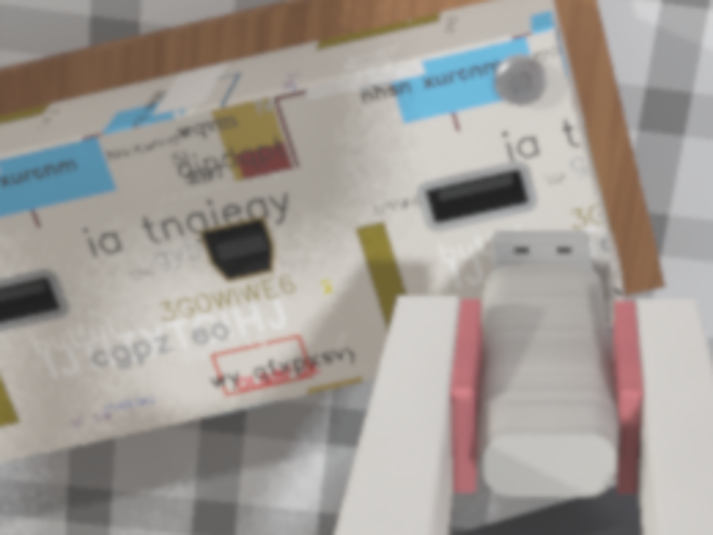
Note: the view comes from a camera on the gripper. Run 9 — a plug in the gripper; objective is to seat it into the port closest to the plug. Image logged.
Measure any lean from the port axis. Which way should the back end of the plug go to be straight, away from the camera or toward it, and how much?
Away from the camera, 3 degrees.
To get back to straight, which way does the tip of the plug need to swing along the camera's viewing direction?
Toward the camera
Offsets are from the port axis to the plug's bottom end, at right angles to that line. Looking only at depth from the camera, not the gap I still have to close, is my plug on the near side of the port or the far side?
It's on the far side.
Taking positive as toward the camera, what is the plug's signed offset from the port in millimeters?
-6.9 mm
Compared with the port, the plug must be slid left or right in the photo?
Left
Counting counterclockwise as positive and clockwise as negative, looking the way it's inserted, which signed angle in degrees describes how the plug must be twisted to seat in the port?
14°
